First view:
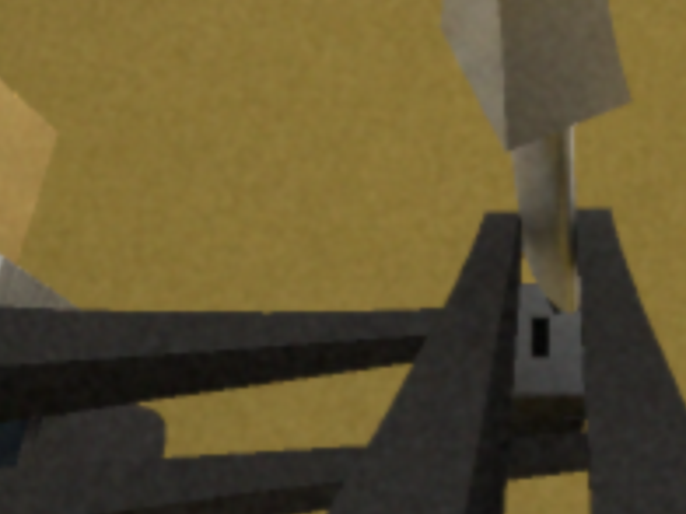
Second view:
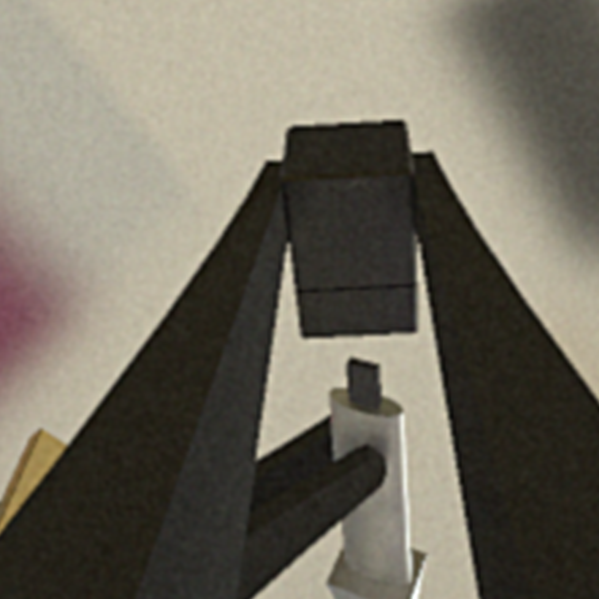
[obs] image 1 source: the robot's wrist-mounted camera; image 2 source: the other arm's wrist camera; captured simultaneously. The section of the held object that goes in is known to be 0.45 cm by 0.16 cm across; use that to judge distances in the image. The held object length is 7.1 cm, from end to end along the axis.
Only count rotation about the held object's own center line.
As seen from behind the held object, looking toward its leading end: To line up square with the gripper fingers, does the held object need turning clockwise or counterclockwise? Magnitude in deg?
23.3° clockwise

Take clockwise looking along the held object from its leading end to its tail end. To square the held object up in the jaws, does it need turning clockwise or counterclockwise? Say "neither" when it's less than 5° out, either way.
counterclockwise

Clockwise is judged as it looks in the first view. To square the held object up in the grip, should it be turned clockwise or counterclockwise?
clockwise
